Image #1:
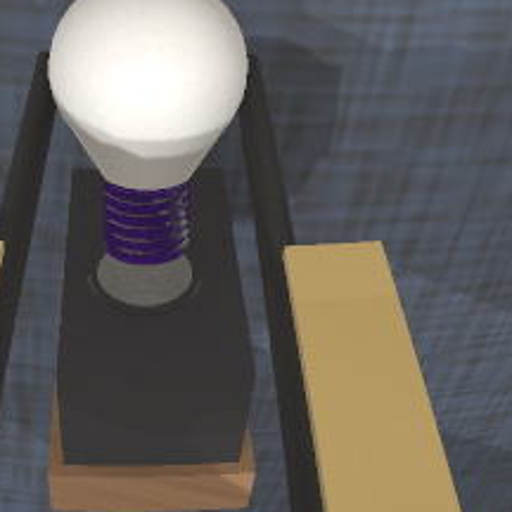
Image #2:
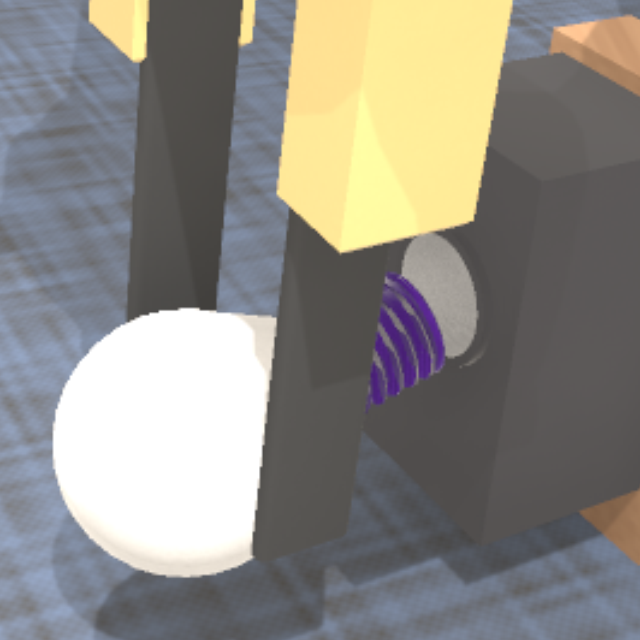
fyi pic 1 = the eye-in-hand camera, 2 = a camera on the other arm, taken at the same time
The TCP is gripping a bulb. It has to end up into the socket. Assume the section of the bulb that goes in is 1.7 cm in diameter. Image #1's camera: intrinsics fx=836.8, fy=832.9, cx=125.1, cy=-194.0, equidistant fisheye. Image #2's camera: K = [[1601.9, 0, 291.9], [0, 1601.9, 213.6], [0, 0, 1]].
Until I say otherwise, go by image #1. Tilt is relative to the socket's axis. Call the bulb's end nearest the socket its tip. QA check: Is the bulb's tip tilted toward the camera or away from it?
The tip is tilted 15° toward the camera.

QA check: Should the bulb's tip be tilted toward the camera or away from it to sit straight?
The tip should be tilted 15° away from the camera.

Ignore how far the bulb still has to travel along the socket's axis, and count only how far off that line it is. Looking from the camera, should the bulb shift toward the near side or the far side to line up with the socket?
Near side

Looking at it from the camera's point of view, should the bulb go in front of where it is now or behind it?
front

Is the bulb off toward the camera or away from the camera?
away from the camera
